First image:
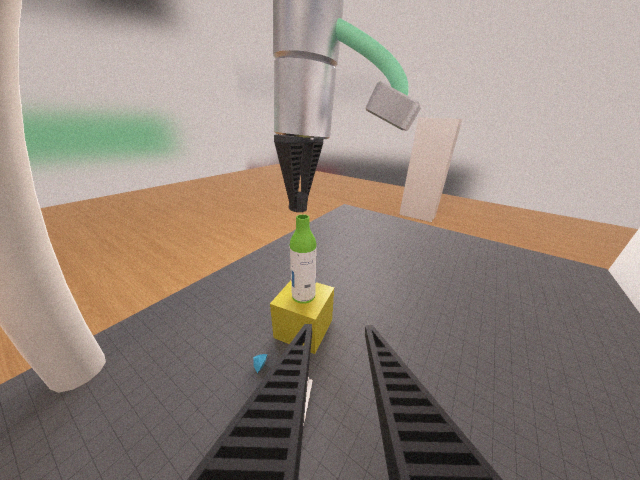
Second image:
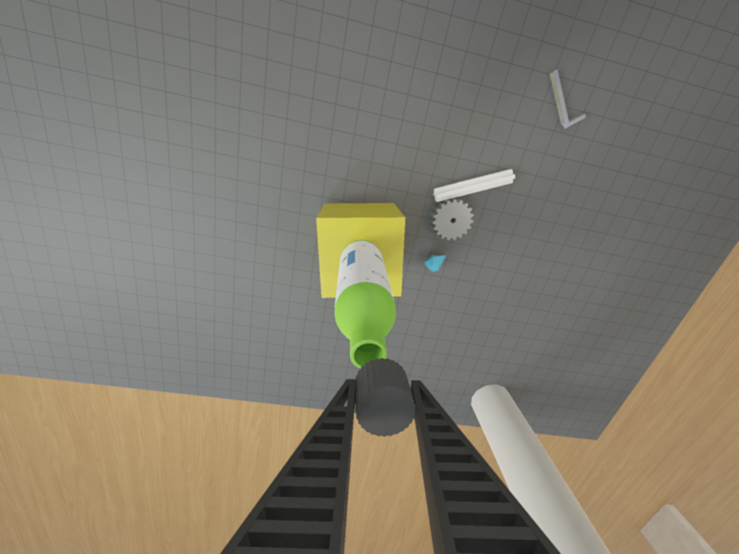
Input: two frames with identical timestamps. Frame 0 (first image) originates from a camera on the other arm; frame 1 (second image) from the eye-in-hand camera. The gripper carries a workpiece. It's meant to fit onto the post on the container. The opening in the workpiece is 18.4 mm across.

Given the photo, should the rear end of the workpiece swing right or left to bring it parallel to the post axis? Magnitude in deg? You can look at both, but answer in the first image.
6.5° left

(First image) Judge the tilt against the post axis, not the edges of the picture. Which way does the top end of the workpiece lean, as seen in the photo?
Right

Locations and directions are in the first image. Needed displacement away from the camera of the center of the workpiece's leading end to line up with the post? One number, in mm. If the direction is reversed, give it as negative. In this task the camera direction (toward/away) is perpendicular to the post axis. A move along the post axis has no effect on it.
2.1

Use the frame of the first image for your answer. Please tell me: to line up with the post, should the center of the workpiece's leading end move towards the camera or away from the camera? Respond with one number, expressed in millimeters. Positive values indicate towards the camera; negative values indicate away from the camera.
-2.1

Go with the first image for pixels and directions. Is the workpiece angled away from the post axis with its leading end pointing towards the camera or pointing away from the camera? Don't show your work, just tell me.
Away

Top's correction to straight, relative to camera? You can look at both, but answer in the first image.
3.7° away from the camera.
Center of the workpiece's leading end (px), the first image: [297, 208]
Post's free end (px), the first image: [302, 216]
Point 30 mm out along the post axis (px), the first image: [302, 193]
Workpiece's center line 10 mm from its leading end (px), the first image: [298, 201]
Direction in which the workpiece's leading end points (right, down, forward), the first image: [-0.15, 0.84, 0.51]
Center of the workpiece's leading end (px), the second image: [381, 381]
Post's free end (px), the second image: [368, 355]
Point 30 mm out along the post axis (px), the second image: [372, 409]
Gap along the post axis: 11.6 mm
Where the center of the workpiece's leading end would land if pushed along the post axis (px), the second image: [378, 362]
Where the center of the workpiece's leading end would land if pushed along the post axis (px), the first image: [297, 217]
